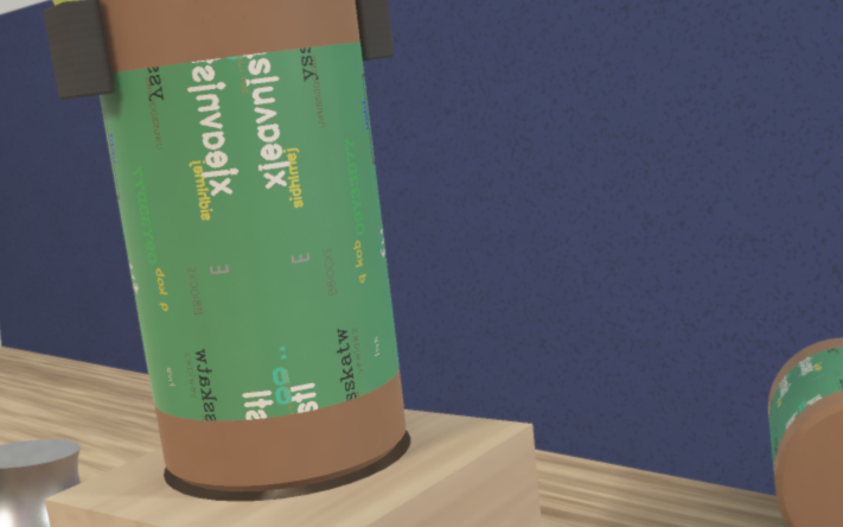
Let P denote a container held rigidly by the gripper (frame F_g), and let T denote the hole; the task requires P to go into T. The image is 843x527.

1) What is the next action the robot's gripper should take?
It's lined up and straight, so guide it straight in.
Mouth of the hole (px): [287, 453]
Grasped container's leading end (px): [287, 448]
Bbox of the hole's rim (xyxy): [164, 413, 410, 501]
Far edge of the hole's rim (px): [282, 417]
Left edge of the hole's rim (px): [163, 472]
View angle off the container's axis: 72°
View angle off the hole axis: 71°
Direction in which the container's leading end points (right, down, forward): [0.12, 0.96, 0.25]
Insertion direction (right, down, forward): [0.12, 0.96, 0.25]
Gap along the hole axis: 1.0 mm
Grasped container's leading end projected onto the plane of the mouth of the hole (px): [287, 453]
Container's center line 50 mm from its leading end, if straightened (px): [254, 226]
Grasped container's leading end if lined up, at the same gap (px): [287, 448]
